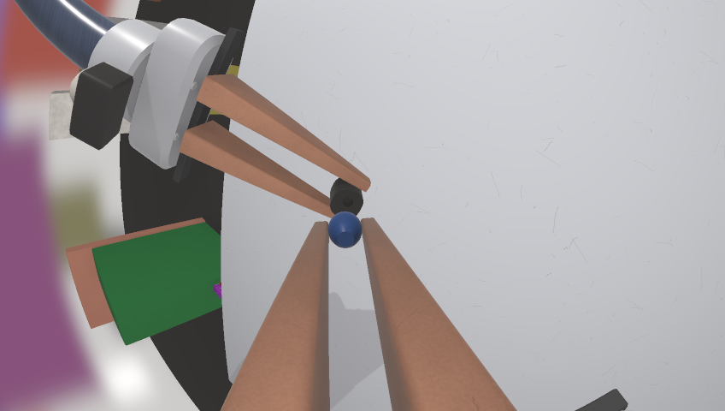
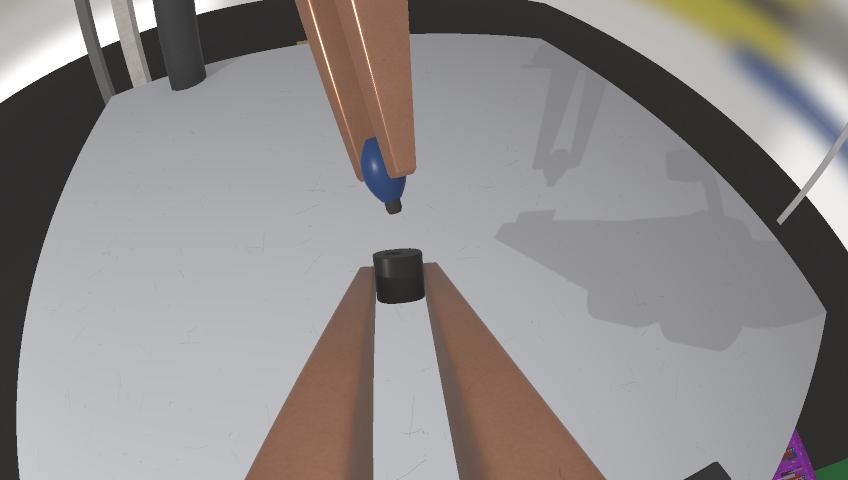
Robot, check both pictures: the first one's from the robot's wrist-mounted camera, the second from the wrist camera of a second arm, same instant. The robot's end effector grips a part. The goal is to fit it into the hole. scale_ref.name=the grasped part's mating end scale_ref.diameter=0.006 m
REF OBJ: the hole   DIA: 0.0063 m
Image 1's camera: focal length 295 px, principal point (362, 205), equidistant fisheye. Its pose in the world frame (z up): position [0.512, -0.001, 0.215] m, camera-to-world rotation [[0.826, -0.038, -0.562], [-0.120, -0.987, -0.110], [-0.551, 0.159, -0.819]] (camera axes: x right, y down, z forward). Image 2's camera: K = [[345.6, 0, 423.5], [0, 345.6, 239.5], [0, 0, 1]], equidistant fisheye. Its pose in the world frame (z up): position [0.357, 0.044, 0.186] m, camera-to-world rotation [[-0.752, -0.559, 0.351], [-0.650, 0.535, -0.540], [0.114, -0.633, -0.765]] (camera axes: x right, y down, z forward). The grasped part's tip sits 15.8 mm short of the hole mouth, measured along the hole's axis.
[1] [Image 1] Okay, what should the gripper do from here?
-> Swing the part's rear end 13° farther from the camera, pivoting on its tip. Move the part 3 mm right and 1 mm closer to the camera. Then slide it straight in.
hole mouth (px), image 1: (347, 202)
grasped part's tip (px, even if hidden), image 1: (344, 218)
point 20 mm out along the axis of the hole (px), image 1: (349, 220)
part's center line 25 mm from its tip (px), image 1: (345, 235)
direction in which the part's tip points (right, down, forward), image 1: [-0.08, -0.28, 0.96]
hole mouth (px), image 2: (392, 253)
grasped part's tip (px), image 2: (395, 212)
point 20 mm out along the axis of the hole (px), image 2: (388, 201)
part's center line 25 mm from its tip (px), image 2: (377, 147)
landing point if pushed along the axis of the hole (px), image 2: (398, 253)
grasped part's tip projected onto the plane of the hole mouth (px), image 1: (343, 203)
